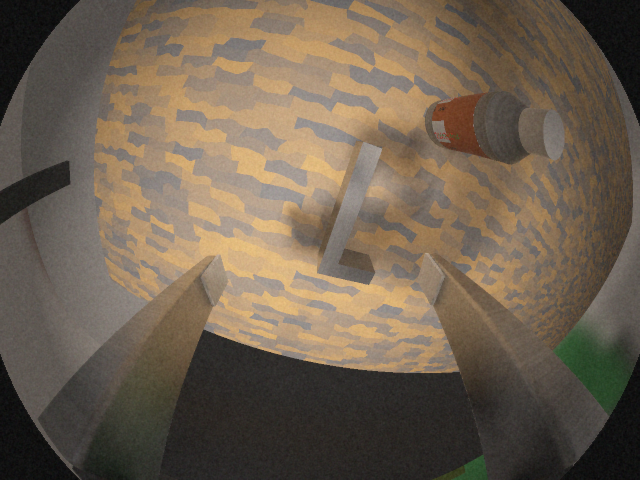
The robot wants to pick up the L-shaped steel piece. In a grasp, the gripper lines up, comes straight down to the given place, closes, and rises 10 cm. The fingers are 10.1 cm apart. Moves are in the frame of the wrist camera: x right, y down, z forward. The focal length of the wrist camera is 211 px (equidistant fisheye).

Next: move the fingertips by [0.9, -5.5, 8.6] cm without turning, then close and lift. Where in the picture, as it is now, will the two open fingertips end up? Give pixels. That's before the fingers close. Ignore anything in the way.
[275, 195] and [385, 195]

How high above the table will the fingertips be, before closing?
1.2 cm

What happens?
It's held firmly, and lifts cleanly.

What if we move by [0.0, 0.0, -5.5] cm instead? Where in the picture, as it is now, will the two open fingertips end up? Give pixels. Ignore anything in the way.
[150, 290] and [497, 287]

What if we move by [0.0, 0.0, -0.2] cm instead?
[222, 268] and [422, 267]

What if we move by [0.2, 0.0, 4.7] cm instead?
[255, 260] and [394, 259]

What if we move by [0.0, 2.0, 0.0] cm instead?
[227, 305] and [418, 304]

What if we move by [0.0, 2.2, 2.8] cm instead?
[245, 296] and [399, 295]

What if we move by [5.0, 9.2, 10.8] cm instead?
[320, 339] and [410, 333]

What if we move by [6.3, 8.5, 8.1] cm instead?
[334, 346] and [431, 336]

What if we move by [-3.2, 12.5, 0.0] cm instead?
[212, 424] and [348, 439]
